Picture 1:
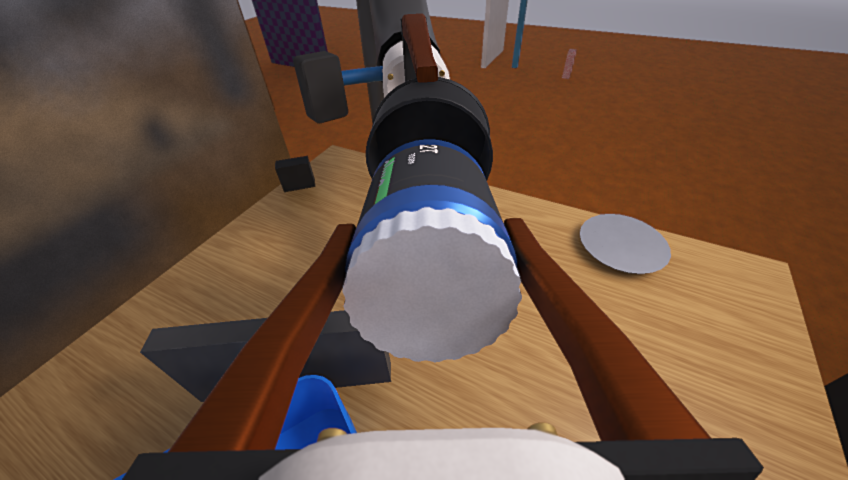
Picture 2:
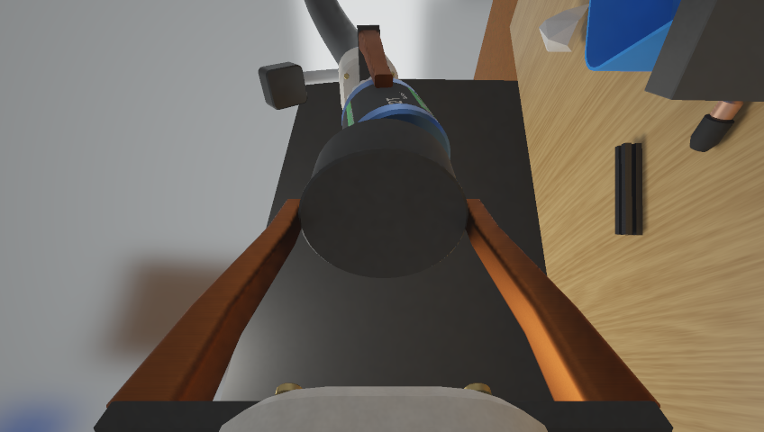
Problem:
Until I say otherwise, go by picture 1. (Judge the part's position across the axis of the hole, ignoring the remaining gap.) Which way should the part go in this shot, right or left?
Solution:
It should go left.
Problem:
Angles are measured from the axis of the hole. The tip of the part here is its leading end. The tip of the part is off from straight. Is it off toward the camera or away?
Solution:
away
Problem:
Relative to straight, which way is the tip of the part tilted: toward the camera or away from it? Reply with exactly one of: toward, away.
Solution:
away
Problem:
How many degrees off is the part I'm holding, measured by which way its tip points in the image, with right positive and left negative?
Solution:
-2°
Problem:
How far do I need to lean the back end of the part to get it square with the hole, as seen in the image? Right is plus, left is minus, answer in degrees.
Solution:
-2°
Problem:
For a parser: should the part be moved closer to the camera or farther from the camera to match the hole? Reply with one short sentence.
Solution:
It should be moved closer to the camera.
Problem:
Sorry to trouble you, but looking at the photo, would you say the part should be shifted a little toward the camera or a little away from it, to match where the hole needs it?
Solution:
toward
